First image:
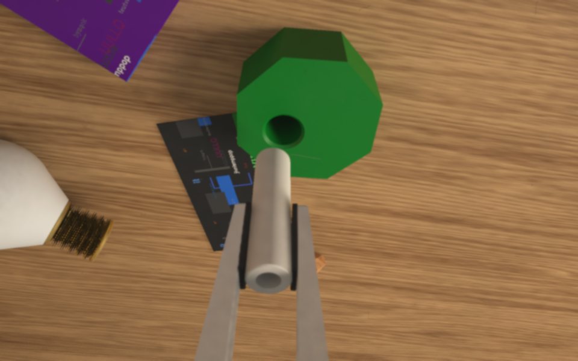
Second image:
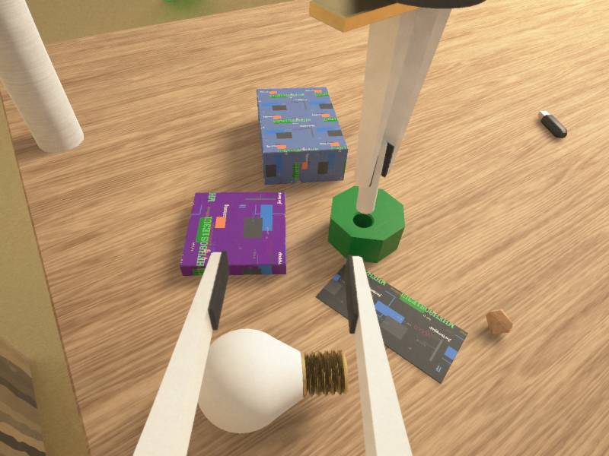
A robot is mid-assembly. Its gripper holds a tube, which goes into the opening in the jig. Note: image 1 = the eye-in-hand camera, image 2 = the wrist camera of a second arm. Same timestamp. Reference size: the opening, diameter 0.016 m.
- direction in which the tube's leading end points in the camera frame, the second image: [-0.02, 0.70, 0.71]
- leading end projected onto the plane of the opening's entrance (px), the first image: [274, 136]
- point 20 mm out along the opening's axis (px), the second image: [366, 202]
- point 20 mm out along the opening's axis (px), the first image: [282, 161]
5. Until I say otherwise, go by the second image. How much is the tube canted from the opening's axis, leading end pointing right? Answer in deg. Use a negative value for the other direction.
2
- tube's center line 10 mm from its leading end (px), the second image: [366, 197]
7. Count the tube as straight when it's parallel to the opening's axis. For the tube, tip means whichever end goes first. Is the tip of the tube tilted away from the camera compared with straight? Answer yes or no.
no
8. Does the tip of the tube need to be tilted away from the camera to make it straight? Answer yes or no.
yes
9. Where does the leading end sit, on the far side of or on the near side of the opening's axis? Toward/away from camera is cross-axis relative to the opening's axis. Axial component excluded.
near side
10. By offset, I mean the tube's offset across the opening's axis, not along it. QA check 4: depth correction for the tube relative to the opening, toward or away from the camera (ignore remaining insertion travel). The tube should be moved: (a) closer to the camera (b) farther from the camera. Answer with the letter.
b
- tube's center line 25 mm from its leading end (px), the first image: [271, 203]
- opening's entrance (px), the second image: [362, 219]
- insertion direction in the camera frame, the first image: [0.00, -0.66, 0.75]
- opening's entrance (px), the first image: [283, 132]
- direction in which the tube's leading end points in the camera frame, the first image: [-0.01, -0.62, 0.79]
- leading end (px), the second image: [365, 207]
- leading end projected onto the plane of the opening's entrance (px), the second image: [361, 223]
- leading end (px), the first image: [272, 161]
